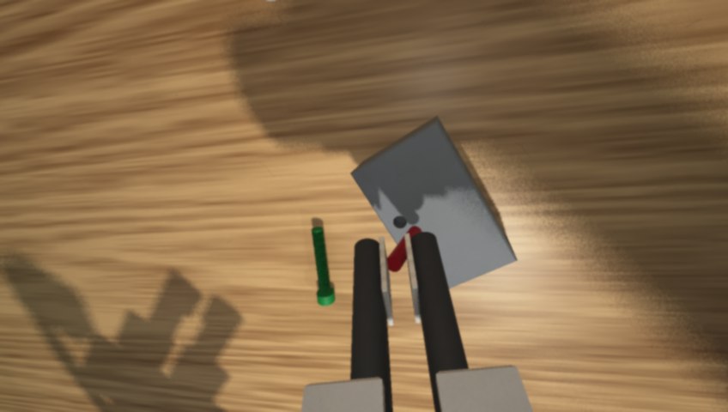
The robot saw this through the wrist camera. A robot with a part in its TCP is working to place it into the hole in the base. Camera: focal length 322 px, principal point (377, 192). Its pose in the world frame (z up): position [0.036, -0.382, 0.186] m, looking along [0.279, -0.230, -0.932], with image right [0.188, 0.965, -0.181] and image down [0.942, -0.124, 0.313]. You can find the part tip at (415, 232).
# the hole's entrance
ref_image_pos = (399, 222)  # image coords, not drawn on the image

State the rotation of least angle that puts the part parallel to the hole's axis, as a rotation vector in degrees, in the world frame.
[-11, 4, 0]
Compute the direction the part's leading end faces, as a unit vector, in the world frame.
[0.06, 0.19, -0.98]
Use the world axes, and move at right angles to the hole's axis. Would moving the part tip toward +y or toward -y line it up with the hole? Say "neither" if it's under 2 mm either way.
-y
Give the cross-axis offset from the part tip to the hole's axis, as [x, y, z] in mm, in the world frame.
[-3.2, -8.3, 0.0]
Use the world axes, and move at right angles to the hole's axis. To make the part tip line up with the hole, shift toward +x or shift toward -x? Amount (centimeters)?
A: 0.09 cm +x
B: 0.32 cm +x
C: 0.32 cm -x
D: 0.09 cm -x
C
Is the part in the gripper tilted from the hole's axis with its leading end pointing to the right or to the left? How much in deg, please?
Right, 11°
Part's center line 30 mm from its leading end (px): (396, 259)
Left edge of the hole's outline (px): (393, 220)
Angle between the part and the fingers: 31°
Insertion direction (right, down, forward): [0.18, -0.31, 0.93]
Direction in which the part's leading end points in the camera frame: [0.37, -0.27, 0.89]
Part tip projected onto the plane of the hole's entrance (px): (416, 226)
